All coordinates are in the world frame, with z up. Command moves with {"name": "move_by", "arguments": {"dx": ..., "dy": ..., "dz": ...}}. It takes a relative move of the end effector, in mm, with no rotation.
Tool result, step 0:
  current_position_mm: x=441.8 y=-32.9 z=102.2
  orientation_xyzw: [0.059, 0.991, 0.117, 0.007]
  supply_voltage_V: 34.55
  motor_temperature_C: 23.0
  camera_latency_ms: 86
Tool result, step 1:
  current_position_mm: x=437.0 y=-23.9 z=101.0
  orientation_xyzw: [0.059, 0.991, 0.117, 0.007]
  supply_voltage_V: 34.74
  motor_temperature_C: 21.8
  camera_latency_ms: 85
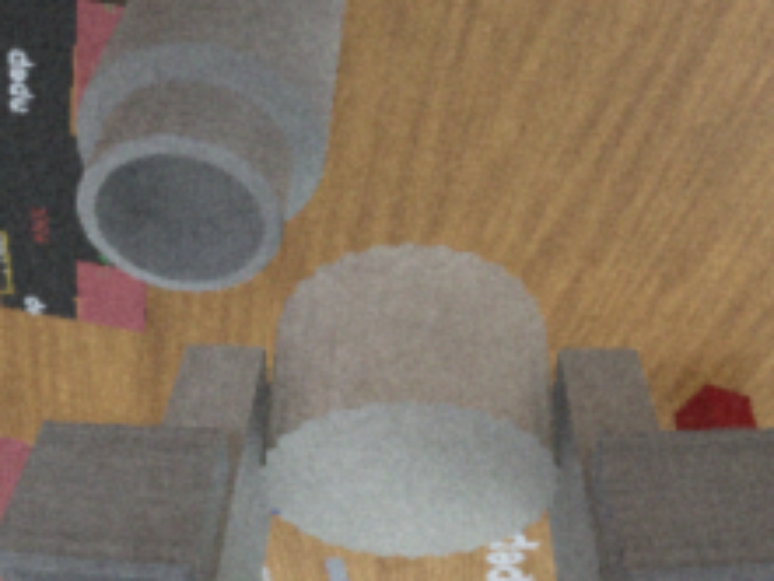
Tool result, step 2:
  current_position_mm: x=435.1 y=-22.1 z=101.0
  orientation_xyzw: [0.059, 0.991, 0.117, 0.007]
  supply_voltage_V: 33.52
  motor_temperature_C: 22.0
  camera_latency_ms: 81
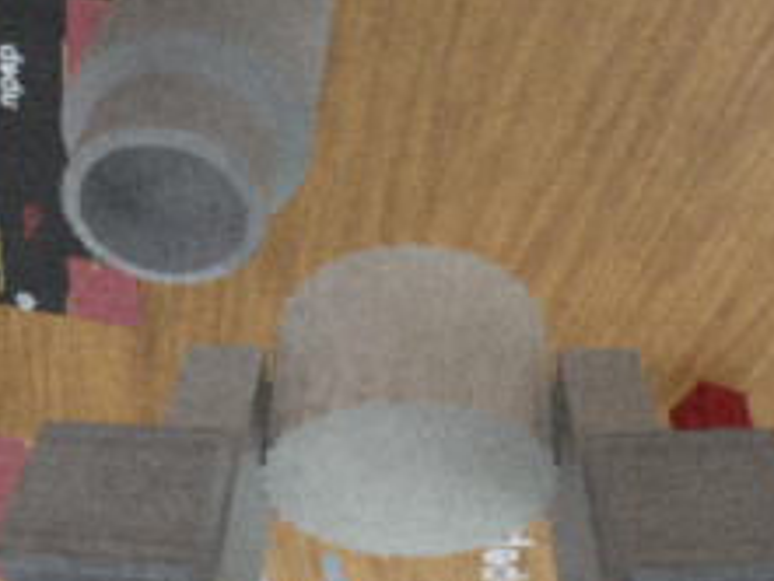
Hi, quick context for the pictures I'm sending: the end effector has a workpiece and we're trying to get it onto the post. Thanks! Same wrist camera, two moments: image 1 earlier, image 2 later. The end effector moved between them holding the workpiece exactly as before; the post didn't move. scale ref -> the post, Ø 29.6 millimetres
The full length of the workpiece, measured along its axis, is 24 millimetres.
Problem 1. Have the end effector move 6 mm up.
{"name": "move_by", "arguments": {"dx": 0.0, "dy": 0.0, "dz": 6.0}}
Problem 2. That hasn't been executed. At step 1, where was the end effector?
x=437.0 y=-23.9 z=101.0
